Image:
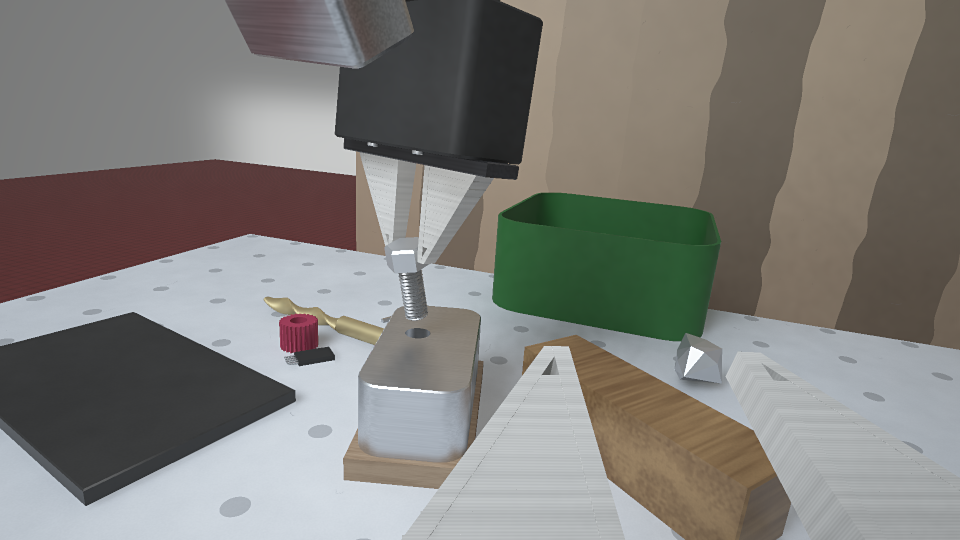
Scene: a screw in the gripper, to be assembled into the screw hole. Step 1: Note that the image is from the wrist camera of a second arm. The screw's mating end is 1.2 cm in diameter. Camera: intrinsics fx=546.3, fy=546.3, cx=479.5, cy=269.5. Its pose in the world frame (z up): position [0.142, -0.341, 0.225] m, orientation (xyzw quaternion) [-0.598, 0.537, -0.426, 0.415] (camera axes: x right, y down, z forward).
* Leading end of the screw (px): (416, 315)
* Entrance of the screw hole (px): (417, 333)
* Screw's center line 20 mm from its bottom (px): (411, 280)
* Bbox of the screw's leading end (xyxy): [405, 309, 428, 320]
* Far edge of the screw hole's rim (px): (418, 328)
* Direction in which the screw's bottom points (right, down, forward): [0.09, 0.90, 0.42]
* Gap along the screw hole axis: 10.3 mm
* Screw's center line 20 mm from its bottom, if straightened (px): (418, 278)
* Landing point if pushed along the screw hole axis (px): (416, 333)
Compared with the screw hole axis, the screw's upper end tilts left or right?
Left
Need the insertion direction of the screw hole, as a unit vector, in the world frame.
[0.00, 0.00, -1.00]
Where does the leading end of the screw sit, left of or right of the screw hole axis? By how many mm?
0.8 mm left
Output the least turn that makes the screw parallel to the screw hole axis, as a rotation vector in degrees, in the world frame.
[8, 9, 0]
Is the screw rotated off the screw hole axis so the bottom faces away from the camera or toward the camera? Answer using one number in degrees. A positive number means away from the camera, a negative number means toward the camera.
+7
